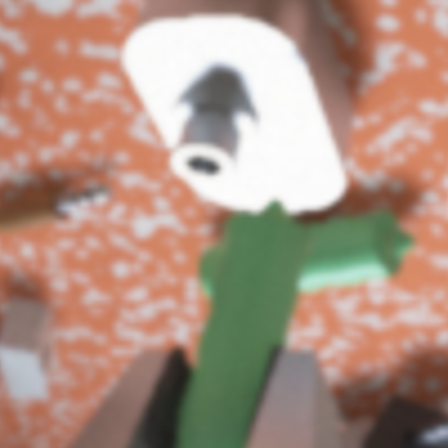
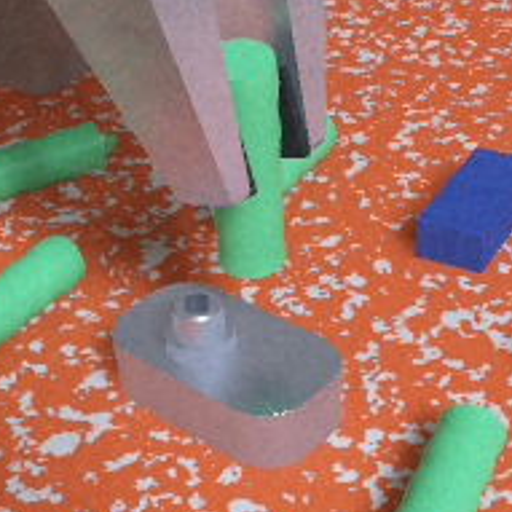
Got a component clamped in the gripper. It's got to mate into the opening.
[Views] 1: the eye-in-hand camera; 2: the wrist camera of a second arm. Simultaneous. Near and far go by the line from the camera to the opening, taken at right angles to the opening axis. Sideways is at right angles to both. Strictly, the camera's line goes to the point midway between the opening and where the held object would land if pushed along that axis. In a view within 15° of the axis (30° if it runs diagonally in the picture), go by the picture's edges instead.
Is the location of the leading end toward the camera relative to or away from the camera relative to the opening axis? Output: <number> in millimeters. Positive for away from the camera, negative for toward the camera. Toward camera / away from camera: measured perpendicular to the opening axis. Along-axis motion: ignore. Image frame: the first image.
0.7
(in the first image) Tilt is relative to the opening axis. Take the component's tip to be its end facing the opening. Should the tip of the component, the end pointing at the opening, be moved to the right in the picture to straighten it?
No
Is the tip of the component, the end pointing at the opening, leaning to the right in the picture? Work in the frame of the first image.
Yes
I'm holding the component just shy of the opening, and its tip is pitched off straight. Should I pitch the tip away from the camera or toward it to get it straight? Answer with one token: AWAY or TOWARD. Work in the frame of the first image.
AWAY
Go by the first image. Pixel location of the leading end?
[277, 199]
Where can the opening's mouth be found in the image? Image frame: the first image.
[203, 165]
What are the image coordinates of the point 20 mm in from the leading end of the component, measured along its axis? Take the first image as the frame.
[247, 325]
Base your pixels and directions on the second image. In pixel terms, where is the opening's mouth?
[196, 303]
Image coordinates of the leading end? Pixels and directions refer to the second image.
[253, 275]
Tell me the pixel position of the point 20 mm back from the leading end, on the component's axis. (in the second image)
[247, 194]
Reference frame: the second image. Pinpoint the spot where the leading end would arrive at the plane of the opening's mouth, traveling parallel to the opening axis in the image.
[254, 286]
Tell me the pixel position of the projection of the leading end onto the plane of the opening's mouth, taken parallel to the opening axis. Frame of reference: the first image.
[280, 184]
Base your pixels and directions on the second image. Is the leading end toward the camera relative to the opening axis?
no
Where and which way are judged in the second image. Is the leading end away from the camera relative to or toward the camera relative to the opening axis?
away
